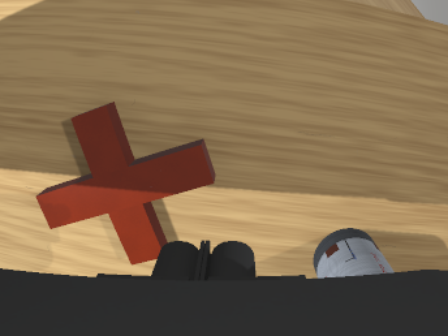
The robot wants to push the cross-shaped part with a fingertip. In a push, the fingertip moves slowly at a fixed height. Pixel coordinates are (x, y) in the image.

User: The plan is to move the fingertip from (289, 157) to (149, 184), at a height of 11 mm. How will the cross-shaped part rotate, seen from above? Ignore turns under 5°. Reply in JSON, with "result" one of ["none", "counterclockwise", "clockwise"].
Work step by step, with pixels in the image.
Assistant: In the image, it goes mostly left.
The center of mass is at (121, 186).
The push's line passes through the center of mass.
Pushing left, through the center of mass, slides it with almost no turn.
Answer: {"result": "none"}
